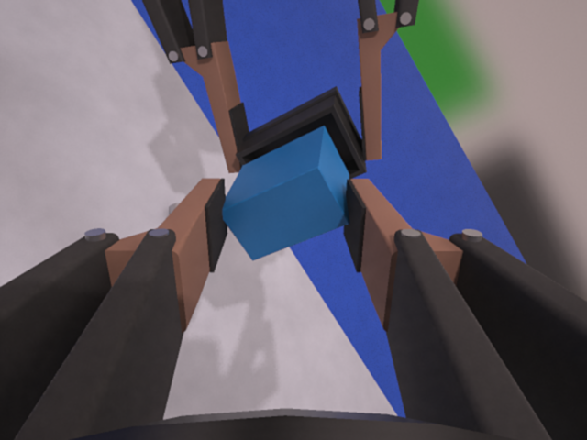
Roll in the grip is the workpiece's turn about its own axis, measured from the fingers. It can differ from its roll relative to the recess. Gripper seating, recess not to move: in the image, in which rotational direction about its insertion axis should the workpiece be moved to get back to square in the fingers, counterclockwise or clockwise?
Clockwise
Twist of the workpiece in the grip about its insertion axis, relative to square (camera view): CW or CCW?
CCW
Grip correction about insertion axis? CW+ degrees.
+30°
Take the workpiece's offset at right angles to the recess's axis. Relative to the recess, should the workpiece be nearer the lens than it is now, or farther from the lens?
Farther
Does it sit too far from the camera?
No.
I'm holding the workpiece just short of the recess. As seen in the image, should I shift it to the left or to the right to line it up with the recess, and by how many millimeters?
To the right, 2 mm
